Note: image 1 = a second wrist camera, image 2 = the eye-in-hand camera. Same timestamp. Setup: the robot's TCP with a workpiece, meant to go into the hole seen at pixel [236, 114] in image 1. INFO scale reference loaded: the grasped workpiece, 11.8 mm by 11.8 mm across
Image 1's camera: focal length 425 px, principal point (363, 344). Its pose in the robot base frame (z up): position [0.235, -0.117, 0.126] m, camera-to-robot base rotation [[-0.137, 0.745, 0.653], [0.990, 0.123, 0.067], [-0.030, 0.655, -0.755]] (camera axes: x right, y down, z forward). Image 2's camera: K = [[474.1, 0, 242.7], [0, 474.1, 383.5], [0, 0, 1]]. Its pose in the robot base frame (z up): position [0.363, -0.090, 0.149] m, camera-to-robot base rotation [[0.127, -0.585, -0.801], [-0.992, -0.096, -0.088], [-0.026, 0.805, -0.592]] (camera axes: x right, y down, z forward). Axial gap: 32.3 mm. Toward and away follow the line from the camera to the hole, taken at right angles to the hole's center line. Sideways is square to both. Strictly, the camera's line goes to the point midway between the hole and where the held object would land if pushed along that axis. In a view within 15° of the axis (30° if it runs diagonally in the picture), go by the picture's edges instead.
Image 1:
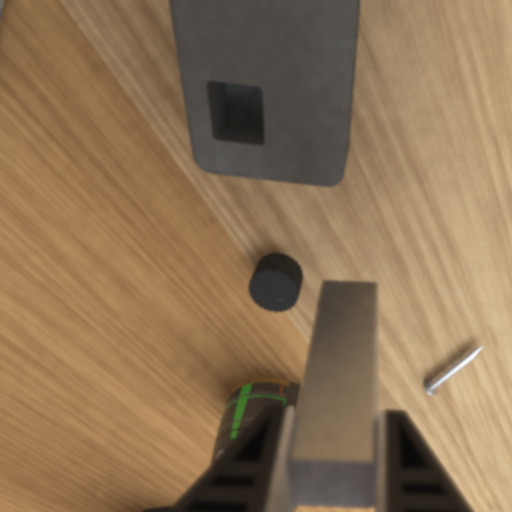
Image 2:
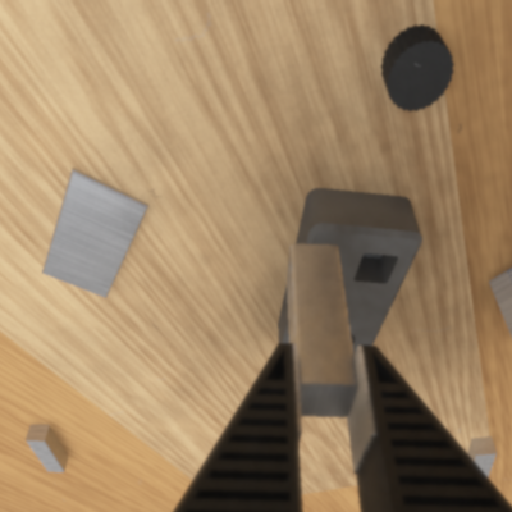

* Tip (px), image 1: (349, 304)
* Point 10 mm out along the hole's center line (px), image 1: (224, 126)
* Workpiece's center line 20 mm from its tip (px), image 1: (343, 372)
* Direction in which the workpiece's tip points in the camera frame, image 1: [0.03, -0.65, 0.76]
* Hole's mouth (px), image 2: (375, 269)
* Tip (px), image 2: (311, 263)
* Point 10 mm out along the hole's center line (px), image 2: (379, 289)
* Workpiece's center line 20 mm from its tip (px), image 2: (316, 321)
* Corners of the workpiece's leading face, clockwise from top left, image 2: (290, 243), (339, 245), (331, 282), (286, 281)
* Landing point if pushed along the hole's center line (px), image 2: (305, 191)
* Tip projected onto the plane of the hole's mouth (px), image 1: (356, 233)
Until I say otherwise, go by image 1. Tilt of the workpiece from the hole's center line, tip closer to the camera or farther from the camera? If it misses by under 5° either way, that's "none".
none
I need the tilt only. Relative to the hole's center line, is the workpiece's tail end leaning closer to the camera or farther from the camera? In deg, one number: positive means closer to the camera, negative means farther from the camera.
0
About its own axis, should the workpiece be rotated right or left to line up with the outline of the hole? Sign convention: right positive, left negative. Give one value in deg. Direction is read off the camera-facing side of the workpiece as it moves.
5
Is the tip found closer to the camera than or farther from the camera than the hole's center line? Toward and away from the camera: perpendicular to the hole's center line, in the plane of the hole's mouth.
Farther
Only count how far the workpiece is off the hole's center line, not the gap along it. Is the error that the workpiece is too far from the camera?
Yes
